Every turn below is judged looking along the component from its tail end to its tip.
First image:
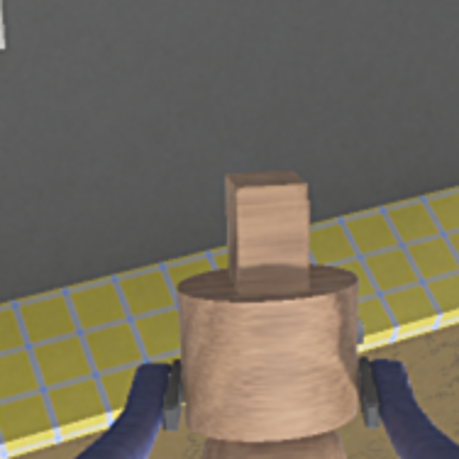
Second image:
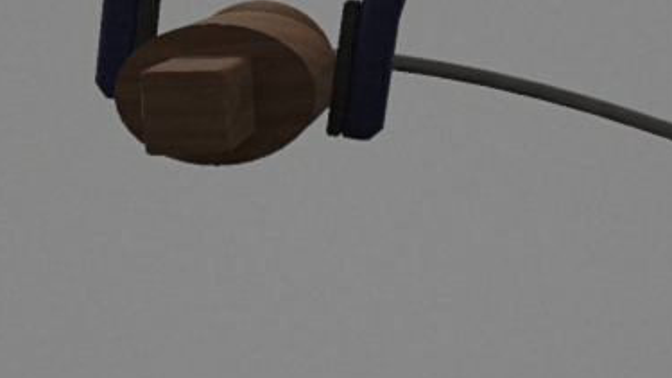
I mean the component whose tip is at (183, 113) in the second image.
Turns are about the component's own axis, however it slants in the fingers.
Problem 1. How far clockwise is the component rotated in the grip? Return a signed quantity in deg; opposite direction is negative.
10
